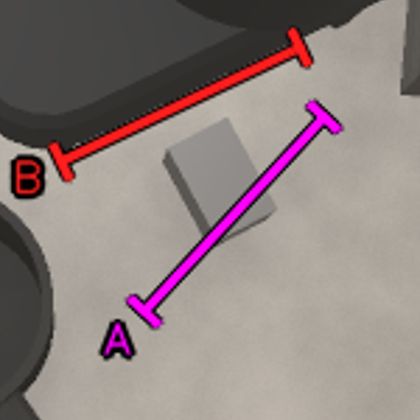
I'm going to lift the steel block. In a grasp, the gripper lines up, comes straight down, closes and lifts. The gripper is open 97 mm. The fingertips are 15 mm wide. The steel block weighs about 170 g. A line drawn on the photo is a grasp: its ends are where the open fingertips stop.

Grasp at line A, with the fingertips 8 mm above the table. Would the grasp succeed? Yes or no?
Yes
